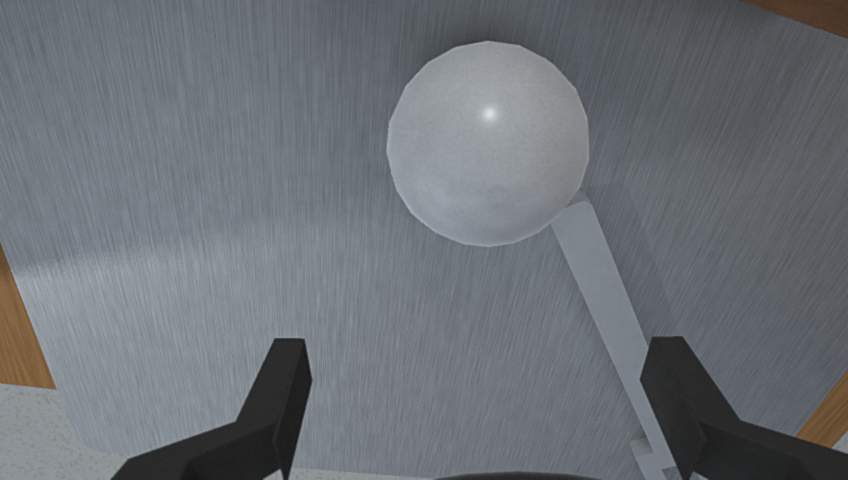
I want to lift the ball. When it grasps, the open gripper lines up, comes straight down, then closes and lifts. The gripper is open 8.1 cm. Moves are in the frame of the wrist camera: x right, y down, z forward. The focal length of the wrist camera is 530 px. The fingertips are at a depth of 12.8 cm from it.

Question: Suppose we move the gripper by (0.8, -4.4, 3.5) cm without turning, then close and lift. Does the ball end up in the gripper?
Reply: Yes

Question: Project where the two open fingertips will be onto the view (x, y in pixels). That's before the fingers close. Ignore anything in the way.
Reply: (357, 192) and (622, 189)
